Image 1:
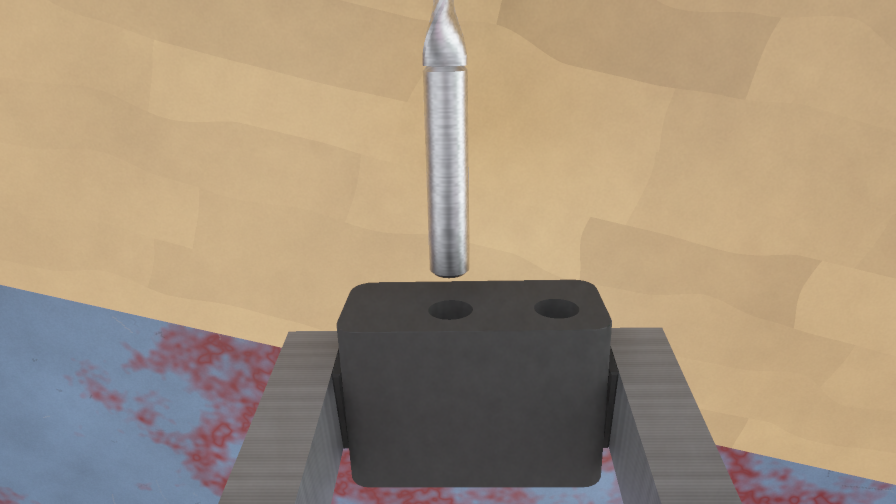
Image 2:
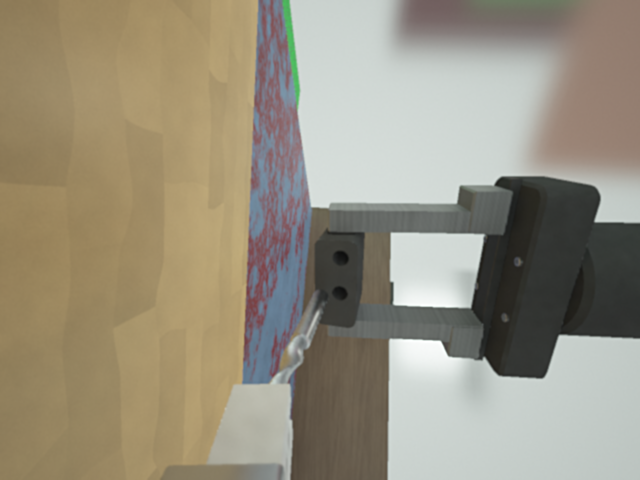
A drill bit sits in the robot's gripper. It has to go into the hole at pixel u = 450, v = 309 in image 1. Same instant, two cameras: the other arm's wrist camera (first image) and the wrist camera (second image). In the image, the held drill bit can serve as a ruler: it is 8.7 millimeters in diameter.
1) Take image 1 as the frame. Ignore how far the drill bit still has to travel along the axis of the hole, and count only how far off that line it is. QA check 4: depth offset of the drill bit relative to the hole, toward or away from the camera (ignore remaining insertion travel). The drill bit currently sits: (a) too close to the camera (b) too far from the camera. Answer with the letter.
b
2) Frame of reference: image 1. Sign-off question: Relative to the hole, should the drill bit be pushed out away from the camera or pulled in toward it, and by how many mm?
In toward the camera, 9.8 mm
